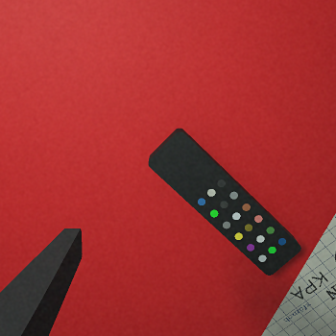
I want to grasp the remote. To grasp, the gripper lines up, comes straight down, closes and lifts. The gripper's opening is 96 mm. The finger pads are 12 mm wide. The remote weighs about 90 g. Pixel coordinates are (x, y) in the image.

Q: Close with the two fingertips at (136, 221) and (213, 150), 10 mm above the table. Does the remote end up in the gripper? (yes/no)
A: yes
